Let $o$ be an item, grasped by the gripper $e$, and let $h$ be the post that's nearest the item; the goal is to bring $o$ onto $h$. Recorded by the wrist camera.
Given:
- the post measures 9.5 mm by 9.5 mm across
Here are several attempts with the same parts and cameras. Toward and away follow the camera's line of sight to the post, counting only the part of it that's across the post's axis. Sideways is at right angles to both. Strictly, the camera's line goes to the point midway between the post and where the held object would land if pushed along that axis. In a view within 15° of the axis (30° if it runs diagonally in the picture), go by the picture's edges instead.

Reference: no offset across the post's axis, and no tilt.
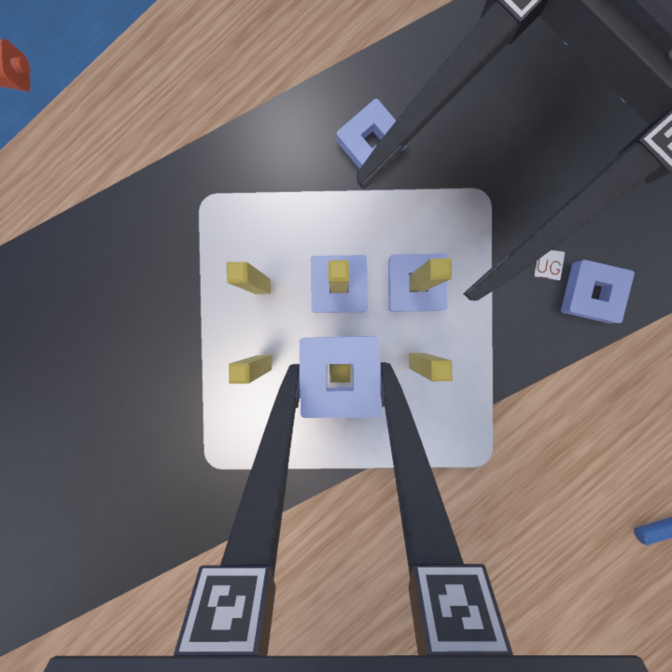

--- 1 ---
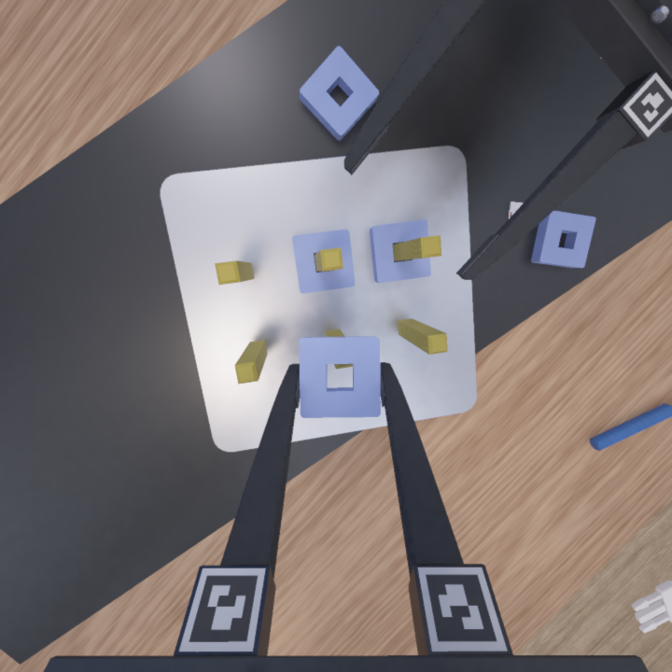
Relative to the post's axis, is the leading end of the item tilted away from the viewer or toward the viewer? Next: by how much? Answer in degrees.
12° away

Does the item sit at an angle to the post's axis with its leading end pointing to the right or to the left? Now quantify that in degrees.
2° right

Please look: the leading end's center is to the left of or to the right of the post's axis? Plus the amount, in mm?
5.0 mm left

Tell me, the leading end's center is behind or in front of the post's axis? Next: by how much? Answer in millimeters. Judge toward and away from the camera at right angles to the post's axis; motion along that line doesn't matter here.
1.3 mm behind

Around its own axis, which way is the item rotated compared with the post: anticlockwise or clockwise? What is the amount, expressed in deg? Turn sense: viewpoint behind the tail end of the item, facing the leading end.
7° clockwise

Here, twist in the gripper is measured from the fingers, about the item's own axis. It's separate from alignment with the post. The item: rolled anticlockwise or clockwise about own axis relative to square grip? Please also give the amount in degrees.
0°

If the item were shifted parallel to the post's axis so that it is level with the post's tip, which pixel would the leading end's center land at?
(336, 365)

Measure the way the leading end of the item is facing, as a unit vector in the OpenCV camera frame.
[0.01, -0.02, 1.00]

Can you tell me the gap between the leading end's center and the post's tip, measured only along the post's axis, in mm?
14.2
